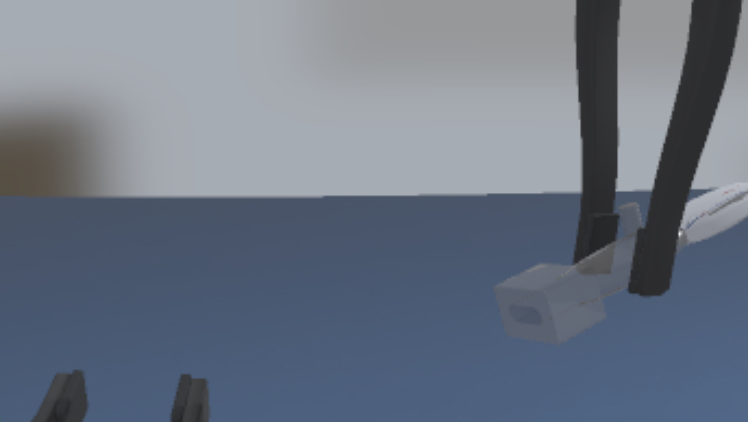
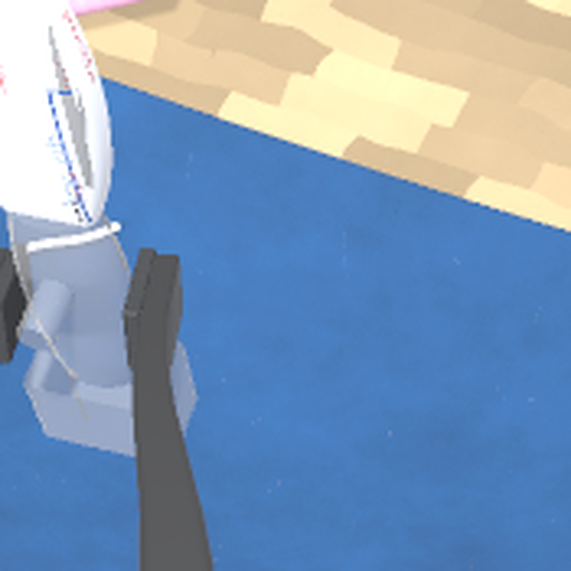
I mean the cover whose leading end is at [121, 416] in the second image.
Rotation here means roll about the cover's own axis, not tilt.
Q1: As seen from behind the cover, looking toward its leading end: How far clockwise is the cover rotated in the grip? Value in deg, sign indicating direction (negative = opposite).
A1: 13
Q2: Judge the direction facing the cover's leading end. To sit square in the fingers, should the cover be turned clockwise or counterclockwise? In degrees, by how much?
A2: Clockwise, 13°
